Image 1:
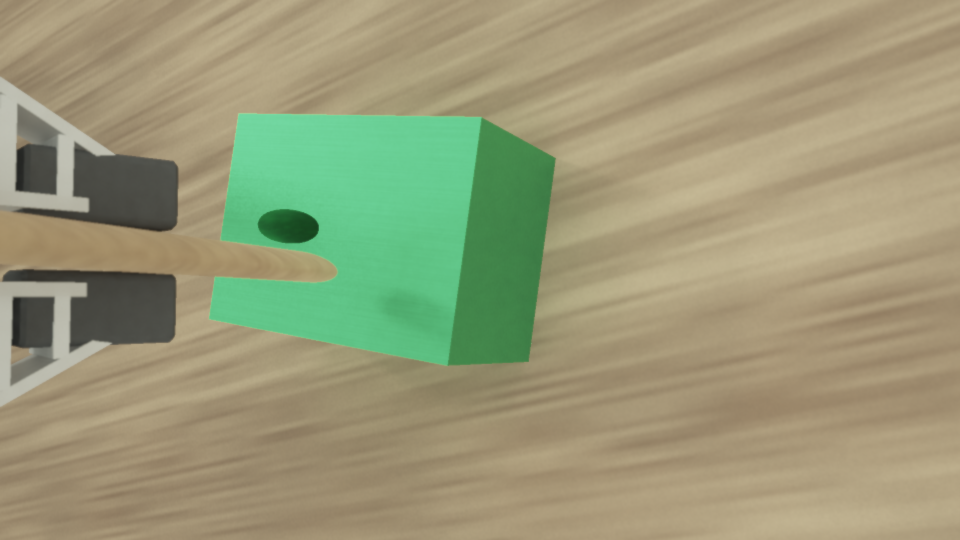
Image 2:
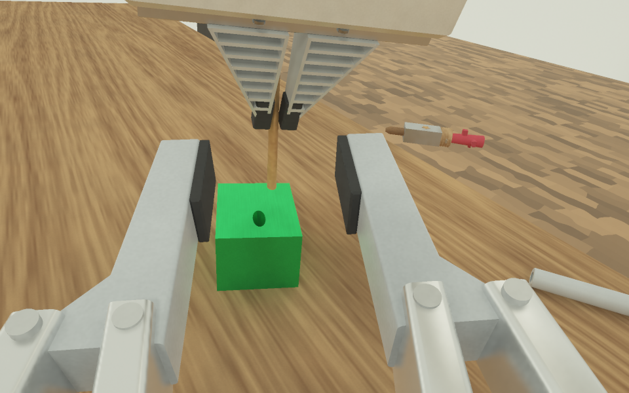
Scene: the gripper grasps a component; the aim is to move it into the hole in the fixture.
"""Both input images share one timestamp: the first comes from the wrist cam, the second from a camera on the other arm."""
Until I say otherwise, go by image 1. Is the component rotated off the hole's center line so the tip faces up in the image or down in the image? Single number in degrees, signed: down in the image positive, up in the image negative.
0
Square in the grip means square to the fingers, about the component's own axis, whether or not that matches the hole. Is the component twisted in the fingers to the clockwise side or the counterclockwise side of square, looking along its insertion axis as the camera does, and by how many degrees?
the clockwise side, 9 degrees
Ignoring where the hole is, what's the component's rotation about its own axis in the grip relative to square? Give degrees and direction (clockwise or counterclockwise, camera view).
9° clockwise
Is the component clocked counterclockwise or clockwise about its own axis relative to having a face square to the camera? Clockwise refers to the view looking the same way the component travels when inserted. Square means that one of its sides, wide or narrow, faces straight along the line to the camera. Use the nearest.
Clockwise
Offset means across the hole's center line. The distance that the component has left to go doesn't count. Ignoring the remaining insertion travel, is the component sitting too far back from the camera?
No.
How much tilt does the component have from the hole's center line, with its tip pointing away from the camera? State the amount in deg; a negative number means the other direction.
13
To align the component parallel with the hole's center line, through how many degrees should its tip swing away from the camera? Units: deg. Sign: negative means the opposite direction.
-13
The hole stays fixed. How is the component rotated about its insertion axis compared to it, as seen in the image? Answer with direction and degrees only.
clockwise 2 degrees
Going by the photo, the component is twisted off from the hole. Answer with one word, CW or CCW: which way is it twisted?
CW
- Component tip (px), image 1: x=300, y=266
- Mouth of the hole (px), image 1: x=287, y=226
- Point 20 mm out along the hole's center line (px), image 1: x=204, y=209
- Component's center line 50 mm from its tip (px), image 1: x=68, y=243
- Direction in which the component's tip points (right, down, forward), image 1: [0.26, 0.05, 0.97]
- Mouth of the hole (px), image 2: x=259, y=218
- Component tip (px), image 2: x=271, y=186
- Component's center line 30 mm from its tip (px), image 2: x=273, y=129
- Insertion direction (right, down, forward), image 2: [-0.08, 0.87, 0.48]
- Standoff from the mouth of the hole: 11 mm
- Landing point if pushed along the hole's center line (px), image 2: x=270, y=204
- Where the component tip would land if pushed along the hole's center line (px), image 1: x=341, y=271
